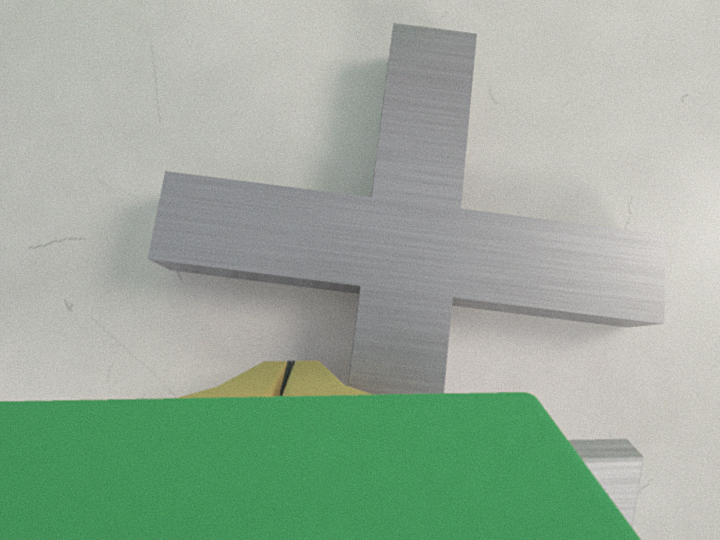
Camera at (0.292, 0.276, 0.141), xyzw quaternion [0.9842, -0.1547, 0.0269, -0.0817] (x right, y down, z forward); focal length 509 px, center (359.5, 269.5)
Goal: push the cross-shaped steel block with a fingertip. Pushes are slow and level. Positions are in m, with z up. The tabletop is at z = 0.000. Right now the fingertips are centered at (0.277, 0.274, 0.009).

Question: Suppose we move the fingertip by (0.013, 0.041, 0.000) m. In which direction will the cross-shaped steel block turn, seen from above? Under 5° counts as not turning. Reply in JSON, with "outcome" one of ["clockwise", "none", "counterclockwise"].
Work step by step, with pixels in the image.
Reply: The push goes from (292, 384) to (293, 221).
In the image, it goes mostly up.
The center of mass is at (407, 253).
The push's line passes left of the center of mass.
Pushing up, left of the center of mass, turns it clockwise.
Answer: {"outcome": "clockwise"}

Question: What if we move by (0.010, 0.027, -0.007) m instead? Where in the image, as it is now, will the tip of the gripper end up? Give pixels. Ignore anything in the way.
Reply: (300, 277)

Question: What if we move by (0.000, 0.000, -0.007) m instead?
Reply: (294, 381)

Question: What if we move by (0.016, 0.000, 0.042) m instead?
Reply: (355, 368)
